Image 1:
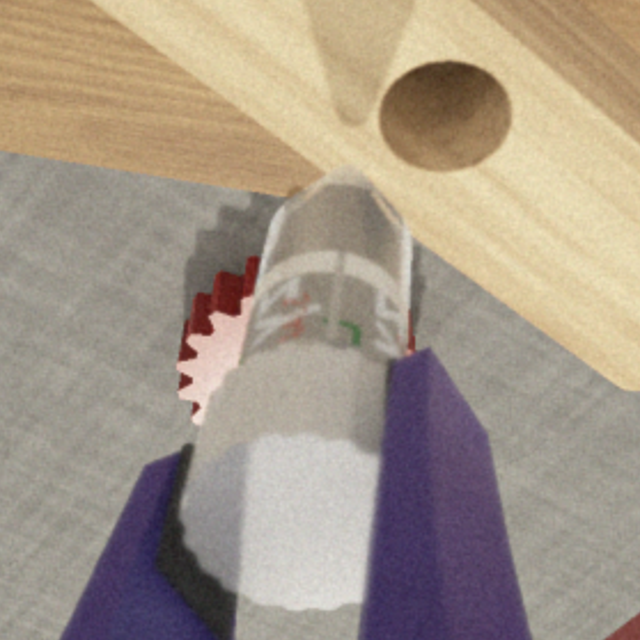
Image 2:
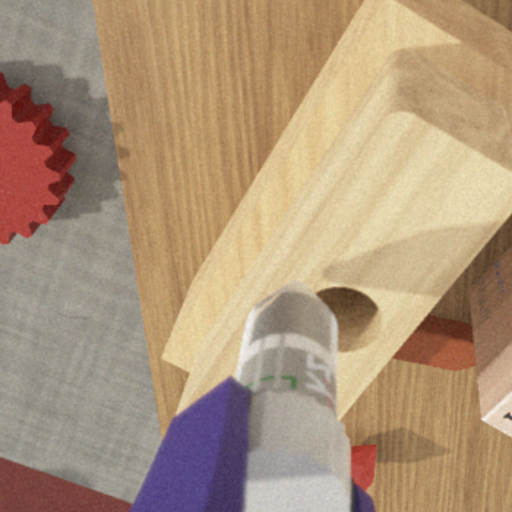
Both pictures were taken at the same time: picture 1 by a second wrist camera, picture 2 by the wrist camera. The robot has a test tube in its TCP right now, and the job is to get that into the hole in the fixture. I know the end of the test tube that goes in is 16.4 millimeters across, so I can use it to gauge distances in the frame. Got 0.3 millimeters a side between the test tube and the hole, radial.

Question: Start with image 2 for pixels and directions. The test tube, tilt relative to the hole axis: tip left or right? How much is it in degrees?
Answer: 3 degrees left

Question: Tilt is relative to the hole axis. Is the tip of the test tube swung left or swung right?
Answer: It's swung left.

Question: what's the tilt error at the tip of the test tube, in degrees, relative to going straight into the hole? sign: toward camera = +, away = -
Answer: -5°

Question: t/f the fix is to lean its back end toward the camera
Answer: false

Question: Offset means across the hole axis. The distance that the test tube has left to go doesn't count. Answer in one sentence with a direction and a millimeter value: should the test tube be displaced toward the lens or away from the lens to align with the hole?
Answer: It should be displaced 9.2 mm away from the lens.

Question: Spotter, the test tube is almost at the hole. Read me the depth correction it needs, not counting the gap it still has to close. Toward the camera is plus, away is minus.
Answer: -9.2 mm
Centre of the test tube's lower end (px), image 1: [348, 178]
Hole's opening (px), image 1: [445, 117]
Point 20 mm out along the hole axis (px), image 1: [455, 215]
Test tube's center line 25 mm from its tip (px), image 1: [332, 299]
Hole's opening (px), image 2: [341, 320]
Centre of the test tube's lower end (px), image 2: [296, 289]
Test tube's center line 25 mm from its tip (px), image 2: [288, 365]
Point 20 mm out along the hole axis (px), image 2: [332, 386]
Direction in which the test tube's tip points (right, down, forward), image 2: [0.00, -0.44, 0.90]
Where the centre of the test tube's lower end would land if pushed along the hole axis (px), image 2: [299, 276]
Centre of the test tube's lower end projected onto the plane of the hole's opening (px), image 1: [349, 157]
